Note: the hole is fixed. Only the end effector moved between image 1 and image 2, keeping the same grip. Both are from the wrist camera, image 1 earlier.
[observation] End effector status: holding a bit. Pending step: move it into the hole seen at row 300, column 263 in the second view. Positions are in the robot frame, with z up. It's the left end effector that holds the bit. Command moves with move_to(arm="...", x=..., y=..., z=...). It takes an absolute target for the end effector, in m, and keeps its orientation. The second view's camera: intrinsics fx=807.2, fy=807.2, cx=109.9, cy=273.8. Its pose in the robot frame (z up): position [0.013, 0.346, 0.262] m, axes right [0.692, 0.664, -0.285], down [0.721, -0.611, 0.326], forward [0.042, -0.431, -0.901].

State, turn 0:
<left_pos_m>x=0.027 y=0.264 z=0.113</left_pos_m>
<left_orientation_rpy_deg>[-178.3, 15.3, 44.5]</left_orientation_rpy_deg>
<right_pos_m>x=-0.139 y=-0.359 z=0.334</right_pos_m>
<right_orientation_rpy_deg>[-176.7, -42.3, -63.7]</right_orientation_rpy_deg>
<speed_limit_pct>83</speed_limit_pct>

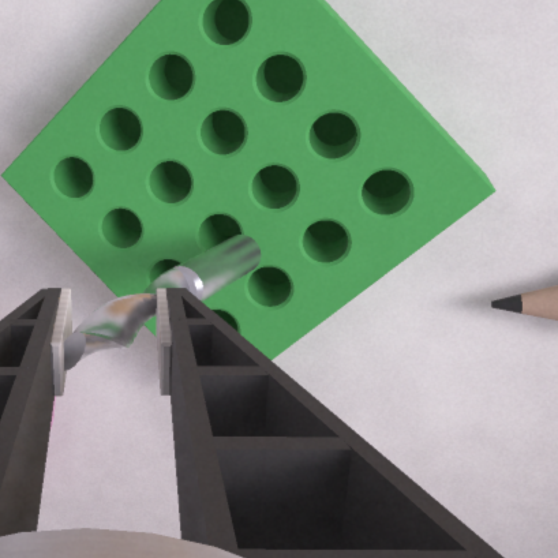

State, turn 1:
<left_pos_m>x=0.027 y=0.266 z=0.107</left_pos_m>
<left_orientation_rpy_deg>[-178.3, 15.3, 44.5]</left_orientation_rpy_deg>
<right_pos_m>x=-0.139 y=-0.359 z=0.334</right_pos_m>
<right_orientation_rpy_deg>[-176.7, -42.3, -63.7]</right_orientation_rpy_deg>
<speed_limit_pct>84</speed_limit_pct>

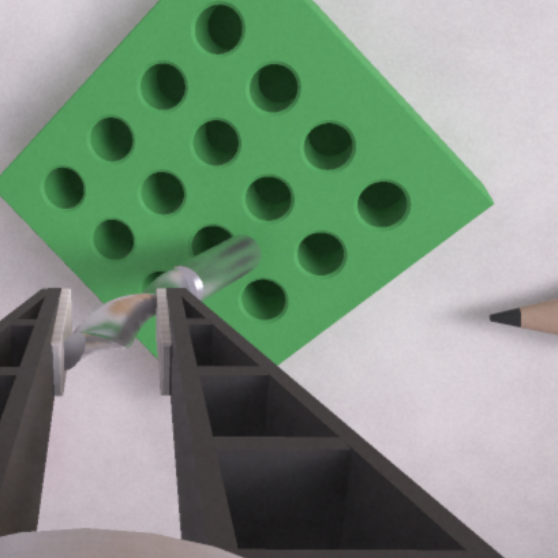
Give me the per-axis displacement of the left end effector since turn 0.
x=0.000 y=0.002 z=-0.006
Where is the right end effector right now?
x=-0.139 y=-0.359 z=0.334
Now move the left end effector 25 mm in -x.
move_to(arm="left", x=0.002, y=0.266, z=0.107)
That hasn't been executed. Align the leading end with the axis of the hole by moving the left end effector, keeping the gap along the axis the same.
move_to(arm="left", x=0.041, y=0.259, z=0.107)
